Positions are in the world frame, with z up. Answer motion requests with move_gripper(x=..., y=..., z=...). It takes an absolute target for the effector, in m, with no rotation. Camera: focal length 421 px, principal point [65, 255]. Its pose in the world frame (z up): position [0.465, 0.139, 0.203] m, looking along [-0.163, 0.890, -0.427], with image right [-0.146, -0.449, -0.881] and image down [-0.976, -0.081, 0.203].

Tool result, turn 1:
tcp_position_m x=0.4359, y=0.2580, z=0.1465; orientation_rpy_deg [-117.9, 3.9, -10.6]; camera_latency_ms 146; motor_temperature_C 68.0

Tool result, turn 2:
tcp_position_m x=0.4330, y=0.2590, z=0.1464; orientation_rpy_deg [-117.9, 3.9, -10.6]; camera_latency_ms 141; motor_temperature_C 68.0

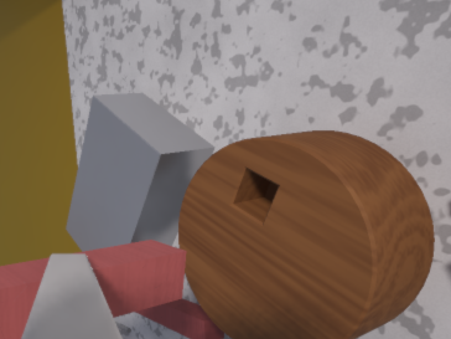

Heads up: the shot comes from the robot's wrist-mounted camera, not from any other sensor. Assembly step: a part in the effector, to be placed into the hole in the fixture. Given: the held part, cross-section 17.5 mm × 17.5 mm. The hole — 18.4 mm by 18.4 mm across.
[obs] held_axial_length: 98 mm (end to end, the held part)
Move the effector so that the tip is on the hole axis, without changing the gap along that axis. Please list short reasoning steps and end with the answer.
Now at x=0.4330, y=0.2590, z=0.1464
Move by x=0.0177, y=0.0141, z=0.0000
x: 0.4330 + 0.0177 = 0.4507
y: 0.2590 + 0.0141 = 0.2731
z: 0.1464 + 0.0000 = 0.1464
=> move_gripper(x=0.4507, y=0.2731, z=0.1464)

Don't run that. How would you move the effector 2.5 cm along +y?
move_gripper(x=0.4330, y=0.2840, z=0.1464)

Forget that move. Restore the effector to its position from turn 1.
move_gripper(x=0.4359, y=0.2580, z=0.1465)
